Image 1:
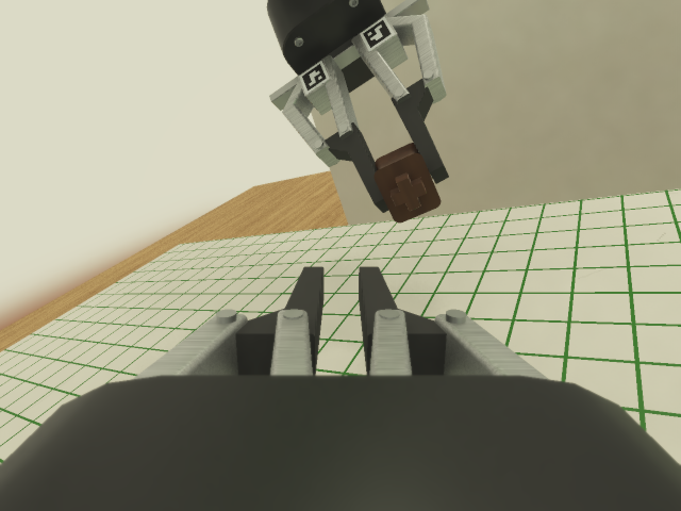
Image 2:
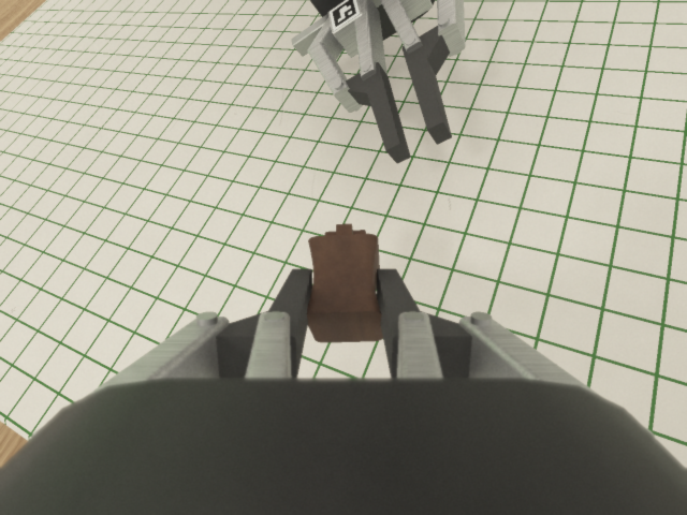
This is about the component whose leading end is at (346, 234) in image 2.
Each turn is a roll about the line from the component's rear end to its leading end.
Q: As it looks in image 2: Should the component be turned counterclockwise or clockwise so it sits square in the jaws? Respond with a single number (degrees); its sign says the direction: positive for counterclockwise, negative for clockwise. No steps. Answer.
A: -6
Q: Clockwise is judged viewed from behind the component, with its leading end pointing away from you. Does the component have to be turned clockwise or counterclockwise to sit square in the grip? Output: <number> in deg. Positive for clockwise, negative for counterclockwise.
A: 6
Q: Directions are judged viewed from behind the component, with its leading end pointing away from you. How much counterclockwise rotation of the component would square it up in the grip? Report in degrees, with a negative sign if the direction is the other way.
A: -6
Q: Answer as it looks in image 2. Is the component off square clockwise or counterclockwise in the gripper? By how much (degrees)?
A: Counterclockwise, 6°
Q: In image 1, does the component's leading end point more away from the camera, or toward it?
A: Toward
